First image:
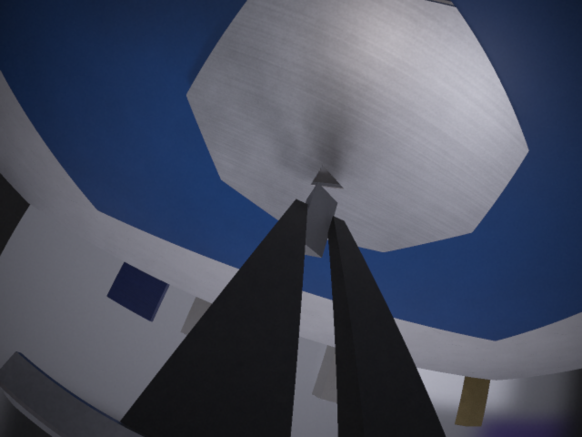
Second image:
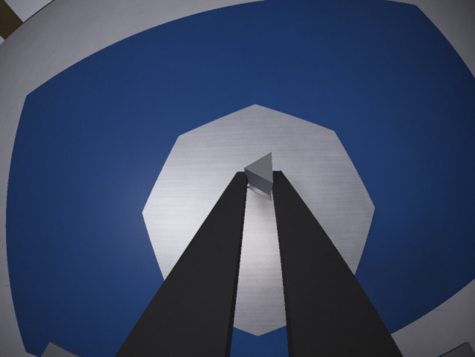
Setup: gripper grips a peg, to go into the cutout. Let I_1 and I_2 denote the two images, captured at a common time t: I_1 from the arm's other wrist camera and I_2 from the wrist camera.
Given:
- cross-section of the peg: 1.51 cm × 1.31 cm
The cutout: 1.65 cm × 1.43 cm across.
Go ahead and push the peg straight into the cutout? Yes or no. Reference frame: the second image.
Yes. It's lined up and straight, so slide it straight in.

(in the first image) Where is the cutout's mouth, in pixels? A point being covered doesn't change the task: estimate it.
x=325, y=180

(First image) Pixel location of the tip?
x=320, y=194

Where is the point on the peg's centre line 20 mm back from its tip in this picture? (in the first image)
x=308, y=231

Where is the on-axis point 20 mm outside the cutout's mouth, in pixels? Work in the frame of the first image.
x=314, y=214

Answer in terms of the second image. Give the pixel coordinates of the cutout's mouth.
x=262, y=186

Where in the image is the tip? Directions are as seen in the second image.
x=262, y=183

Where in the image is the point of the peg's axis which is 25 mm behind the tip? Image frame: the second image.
x=262, y=169

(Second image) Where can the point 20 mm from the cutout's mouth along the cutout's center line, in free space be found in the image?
x=262, y=177

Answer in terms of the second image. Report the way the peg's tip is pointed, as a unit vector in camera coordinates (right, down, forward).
[0.10, 0.27, 0.96]

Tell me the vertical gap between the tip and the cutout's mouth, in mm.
9 mm

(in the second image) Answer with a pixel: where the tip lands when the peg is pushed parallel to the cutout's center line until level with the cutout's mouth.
x=262, y=186

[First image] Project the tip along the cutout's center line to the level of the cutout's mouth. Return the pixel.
x=325, y=180
